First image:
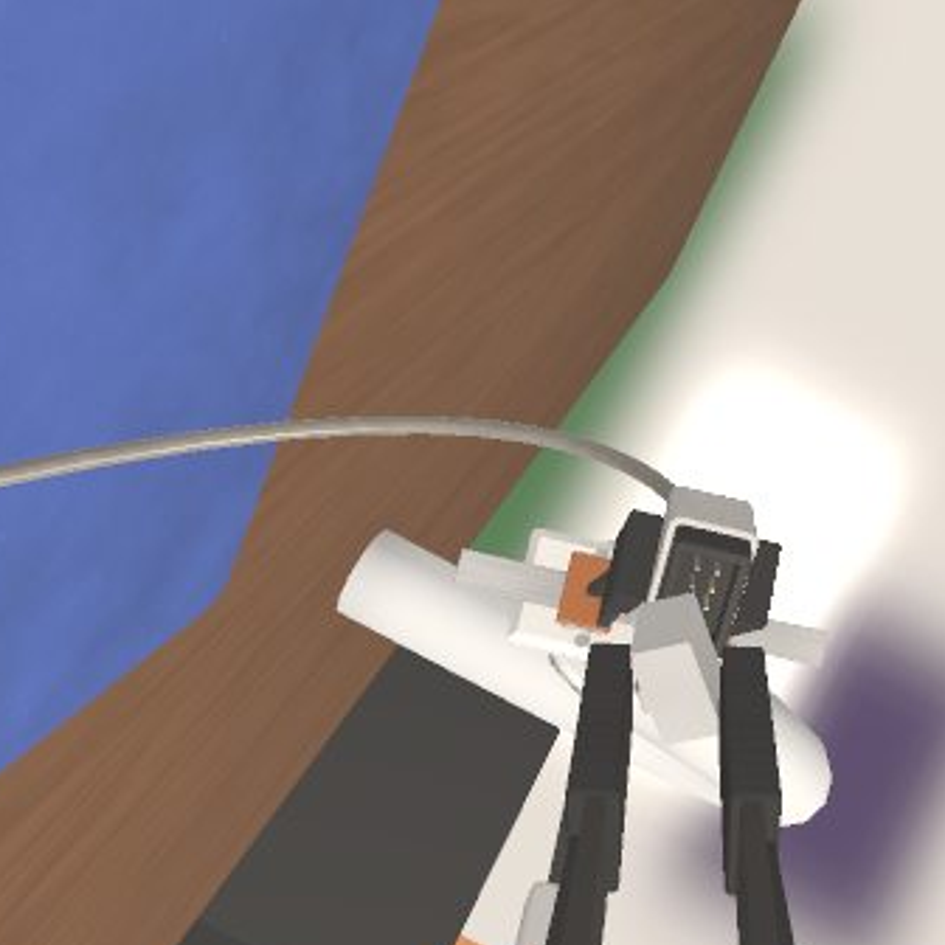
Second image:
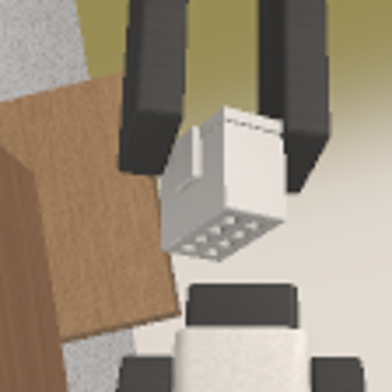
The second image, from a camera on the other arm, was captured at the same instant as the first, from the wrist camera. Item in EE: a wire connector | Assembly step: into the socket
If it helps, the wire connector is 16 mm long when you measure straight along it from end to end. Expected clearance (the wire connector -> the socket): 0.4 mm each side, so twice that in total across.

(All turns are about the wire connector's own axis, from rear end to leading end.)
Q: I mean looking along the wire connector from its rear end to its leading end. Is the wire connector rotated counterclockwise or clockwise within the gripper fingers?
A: counterclockwise
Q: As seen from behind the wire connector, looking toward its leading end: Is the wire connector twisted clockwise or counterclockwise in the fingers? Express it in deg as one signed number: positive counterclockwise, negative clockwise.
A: 18
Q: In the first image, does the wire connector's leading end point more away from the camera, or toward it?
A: away
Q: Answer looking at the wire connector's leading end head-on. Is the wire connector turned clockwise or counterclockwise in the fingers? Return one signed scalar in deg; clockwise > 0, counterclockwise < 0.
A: 18
